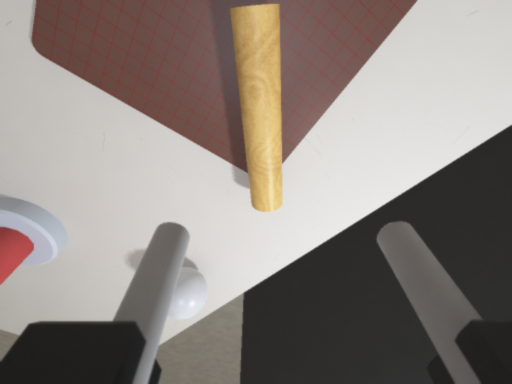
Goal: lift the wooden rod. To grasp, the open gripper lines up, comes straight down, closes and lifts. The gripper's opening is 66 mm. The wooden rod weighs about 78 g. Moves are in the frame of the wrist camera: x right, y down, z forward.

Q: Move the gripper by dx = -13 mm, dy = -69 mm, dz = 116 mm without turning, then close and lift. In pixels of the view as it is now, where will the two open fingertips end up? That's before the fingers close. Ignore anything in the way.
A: (212, 125) and (292, 125)

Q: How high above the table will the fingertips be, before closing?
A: 18 mm

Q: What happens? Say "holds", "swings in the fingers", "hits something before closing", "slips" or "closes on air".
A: holds
